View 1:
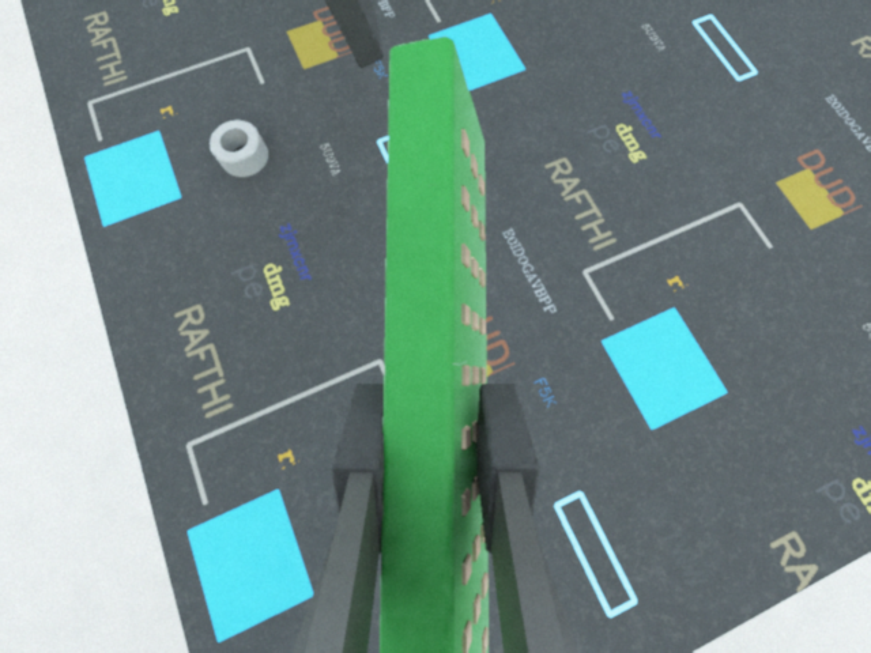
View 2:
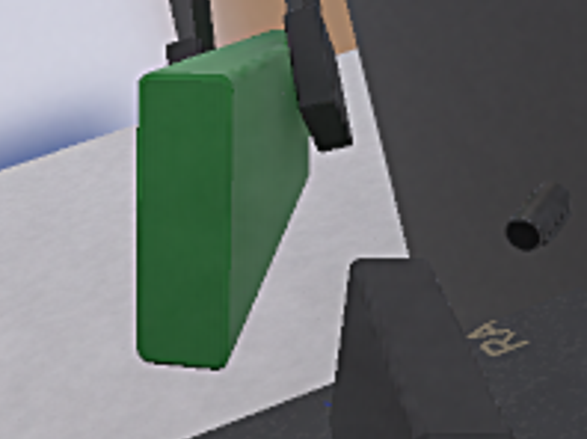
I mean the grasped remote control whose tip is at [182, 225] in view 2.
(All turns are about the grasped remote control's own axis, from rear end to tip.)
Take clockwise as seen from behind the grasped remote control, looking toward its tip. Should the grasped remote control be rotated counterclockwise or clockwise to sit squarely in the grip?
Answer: clockwise

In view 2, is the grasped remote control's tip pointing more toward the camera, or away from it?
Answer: toward
